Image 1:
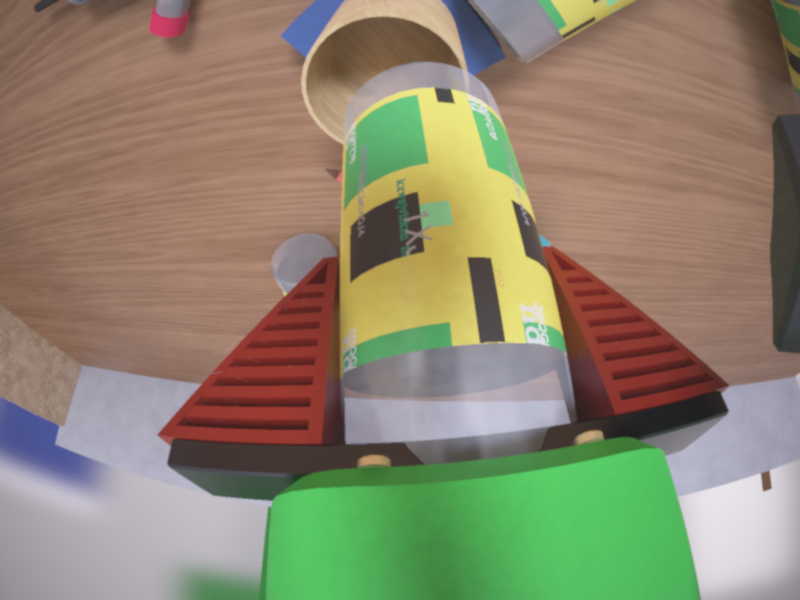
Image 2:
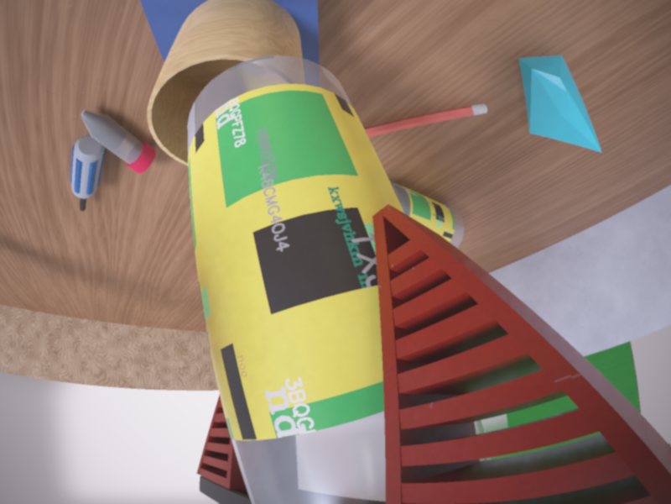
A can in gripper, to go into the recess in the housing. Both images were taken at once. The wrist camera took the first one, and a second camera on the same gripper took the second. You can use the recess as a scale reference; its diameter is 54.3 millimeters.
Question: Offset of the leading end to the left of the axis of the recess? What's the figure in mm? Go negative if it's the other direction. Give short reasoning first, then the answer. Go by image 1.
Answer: Leading end at [421, 122], recess at [384, 90]
Gap along the axis ≈ 5.8 mm
Pushed straight in, it lands at [421, 114]
Its miss has a component of 38.9 px to the right
Scale that way ≈ 2.91 px/mm
Offset = 38.9 / 2.91 = 13.4 mm
Answer: -13.4

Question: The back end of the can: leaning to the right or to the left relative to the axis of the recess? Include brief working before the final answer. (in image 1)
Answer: Leading end at [421, 122]
50 mm back along its center line: [439, 244]
If it were straight, that would be at [420, 228]
The difference has a component of 21.9 px to the right
At about 3.85 px/mm, that's 21.9 / 3.85 = 5.7 mm
Its back end leans asin(5.7 / 50) = 7° that way, so its leading end points to the left
Answer: right

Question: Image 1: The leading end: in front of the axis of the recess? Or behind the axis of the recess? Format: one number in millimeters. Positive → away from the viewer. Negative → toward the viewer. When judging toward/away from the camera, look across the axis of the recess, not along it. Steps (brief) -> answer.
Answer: Image 1: leading end at [421, 122], recess at [384, 90]
Image 2: leading end at [268, 121], recess at [226, 124]
Let g be the gap along the axis, d the offset away from image 1's camera, and s the offset to the right in image 1
s ≈ 13.4 mm
In image 1 it looks 9.1 mm out along the axis: 0.46 g + 0.88 d - 0.09 s = 9.1
In image 2 it looks -2.3 mm out along the axis: 0.69 g + 0.29 d - 0.66 s = -2.3
Solving: g = 5.8 mm, d = 8.7 mm
Answer: 8.7

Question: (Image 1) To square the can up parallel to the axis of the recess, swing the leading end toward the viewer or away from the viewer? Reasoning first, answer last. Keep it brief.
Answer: If it were straight, the can would be seen about 32° from end-on
It's seen about 40° from end-on
Its back end leans 40 - 32 = 8° away from the viewer, so its leading end points toward the viewer
Answer: away
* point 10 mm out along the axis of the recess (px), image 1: [382, 103]
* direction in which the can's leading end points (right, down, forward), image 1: [-0.05, -0.91, 0.41]
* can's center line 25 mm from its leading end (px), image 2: [283, 179]
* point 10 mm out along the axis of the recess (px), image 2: [224, 144]
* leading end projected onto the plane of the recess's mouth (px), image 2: [268, 109]
